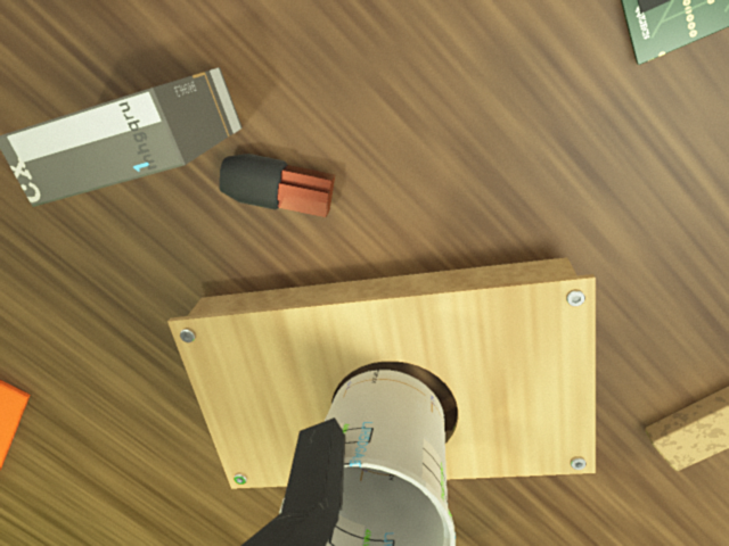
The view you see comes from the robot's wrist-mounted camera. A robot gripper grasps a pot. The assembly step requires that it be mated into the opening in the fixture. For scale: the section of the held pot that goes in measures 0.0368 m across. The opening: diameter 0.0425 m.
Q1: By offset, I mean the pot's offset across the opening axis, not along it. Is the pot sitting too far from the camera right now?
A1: No

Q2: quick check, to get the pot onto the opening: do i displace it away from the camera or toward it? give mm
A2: away from the camera, 1 mm

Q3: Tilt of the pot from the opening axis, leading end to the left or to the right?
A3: right

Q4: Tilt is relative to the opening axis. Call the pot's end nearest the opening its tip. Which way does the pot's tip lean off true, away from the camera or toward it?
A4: Away

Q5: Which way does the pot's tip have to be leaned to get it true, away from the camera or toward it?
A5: Toward

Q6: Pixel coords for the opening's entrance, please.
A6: (393, 413)

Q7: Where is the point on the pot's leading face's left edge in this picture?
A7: (331, 410)

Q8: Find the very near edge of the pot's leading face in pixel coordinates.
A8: (392, 370)

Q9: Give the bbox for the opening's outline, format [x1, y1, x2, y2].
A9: [331, 360, 458, 460]

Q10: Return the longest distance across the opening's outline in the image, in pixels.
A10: 127 px

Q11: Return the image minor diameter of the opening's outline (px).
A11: 99 px

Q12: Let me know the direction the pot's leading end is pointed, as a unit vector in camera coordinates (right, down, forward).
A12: [0.15, -0.36, 0.92]

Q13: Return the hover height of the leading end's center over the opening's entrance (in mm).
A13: 5 mm

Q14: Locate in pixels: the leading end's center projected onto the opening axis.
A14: (393, 422)

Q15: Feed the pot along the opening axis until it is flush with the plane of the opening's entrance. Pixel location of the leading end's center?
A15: (388, 409)

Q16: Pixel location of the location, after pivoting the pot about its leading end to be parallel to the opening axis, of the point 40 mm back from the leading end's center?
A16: (375, 523)
